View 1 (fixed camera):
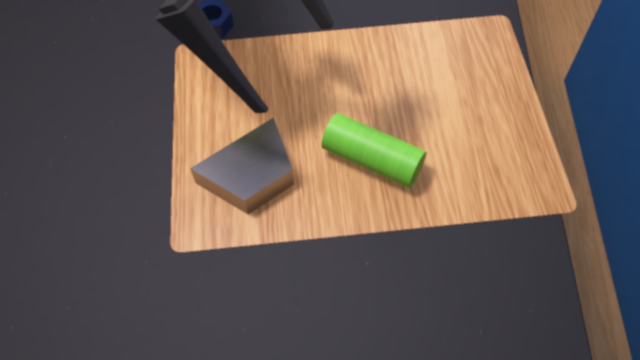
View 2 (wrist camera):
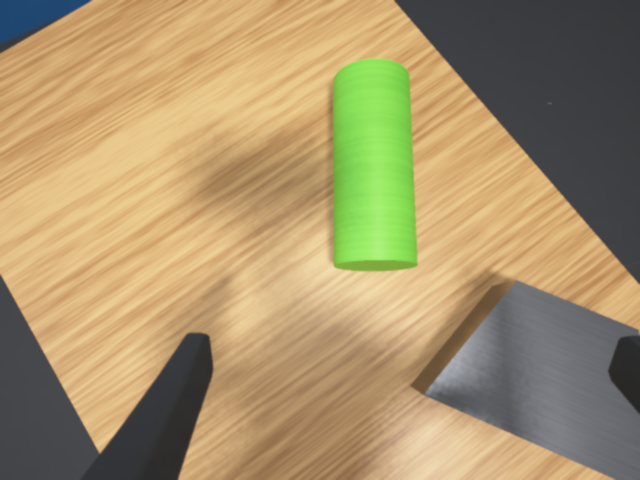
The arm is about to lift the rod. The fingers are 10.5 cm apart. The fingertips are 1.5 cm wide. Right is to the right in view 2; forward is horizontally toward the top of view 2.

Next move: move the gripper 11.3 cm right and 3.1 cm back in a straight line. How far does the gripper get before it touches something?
All the way
